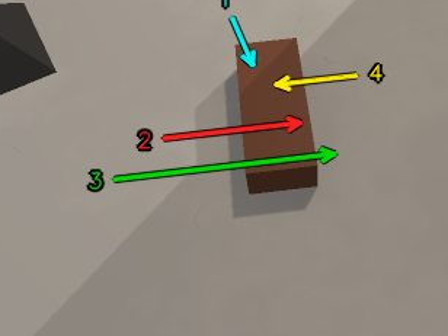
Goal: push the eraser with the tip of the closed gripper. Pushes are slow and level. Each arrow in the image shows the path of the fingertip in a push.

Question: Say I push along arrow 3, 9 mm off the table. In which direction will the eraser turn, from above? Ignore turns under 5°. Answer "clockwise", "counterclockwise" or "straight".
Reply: counterclockwise
